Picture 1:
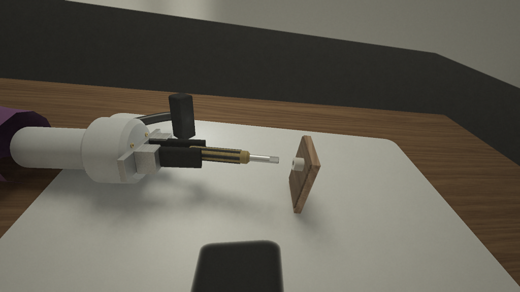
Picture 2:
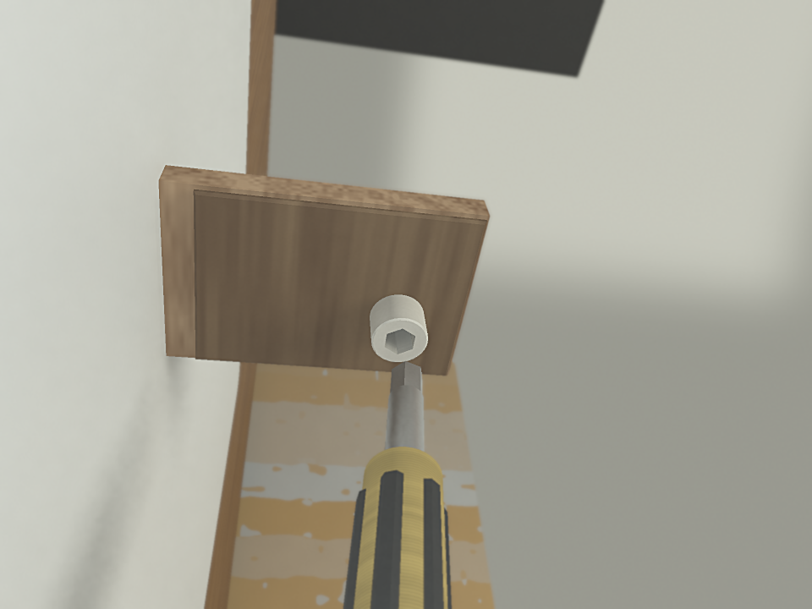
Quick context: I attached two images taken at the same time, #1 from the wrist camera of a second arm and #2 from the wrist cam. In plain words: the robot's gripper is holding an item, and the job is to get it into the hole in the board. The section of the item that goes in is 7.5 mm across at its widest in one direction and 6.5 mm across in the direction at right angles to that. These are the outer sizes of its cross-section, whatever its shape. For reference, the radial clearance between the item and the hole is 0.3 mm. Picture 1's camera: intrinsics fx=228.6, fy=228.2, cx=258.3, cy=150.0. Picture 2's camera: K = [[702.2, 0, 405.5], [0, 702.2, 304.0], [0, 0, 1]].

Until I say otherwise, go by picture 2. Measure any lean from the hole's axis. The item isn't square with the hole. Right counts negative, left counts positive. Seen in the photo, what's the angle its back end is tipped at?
5°

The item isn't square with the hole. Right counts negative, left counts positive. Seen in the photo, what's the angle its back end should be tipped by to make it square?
-5°

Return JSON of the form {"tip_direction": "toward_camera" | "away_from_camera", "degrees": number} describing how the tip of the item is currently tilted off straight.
{"tip_direction": "away_from_camera", "degrees": 9}

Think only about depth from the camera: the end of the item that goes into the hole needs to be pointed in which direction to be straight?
Toward the camera

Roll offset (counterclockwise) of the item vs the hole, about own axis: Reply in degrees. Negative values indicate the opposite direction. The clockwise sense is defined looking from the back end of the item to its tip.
15

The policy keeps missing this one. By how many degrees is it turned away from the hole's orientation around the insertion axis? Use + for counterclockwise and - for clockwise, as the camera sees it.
15°

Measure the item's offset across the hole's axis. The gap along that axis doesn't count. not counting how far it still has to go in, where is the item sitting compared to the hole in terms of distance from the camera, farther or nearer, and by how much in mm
nearer, 3.0 mm

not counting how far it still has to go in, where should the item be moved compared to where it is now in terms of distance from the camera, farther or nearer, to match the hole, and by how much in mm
farther, 3.0 mm
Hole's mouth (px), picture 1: (293, 163)
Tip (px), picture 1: (278, 160)
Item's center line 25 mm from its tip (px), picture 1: (255, 158)
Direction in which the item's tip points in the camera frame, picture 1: [0.99, 0.09, -0.08]
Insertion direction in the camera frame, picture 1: [0.99, 0.11, 0.10]
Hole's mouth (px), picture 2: (399, 341)
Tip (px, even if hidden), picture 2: (407, 374)
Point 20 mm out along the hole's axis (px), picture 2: (406, 398)
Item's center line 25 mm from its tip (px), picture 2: (404, 445)
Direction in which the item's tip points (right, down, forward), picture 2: [0.02, -0.46, 0.89]
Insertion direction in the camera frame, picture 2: [-0.09, -0.59, 0.80]
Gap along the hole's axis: 0.0154 m
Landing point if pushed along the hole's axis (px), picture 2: (401, 331)
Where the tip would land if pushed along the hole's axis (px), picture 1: (292, 161)

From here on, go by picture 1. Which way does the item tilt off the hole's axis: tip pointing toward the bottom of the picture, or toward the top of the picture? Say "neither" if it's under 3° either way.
neither

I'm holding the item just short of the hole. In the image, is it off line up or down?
up

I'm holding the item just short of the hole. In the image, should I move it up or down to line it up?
down
